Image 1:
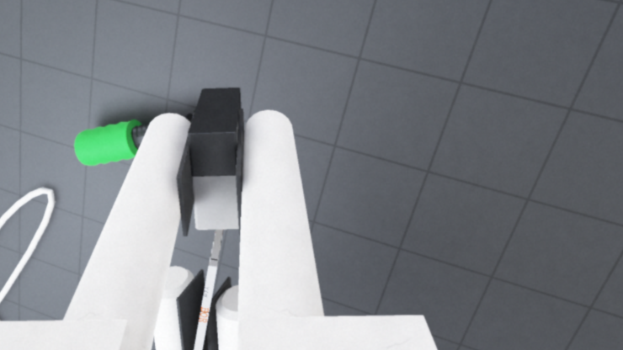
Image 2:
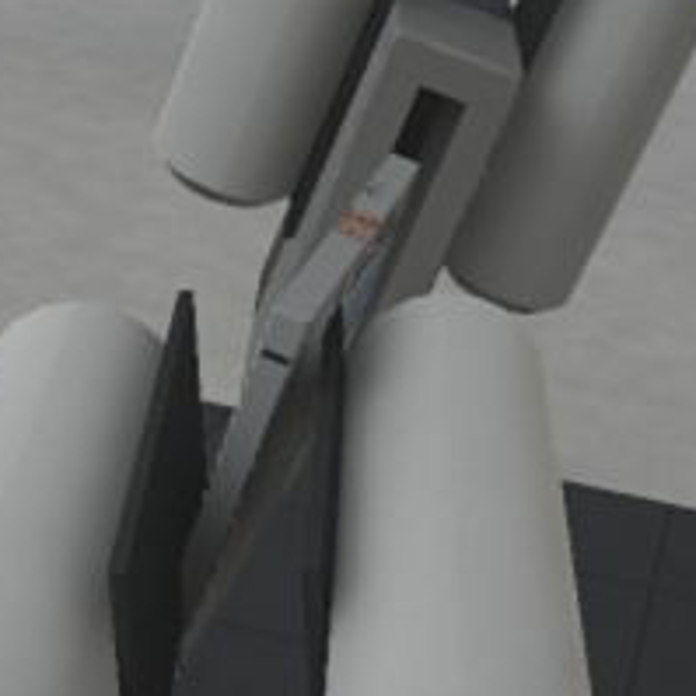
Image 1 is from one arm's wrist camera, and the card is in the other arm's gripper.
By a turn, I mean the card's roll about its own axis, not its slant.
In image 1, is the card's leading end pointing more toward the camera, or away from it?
Toward
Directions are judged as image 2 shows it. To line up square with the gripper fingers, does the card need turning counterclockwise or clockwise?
Counterclockwise
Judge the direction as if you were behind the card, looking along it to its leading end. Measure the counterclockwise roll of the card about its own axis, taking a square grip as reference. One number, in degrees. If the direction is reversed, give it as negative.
-22.0
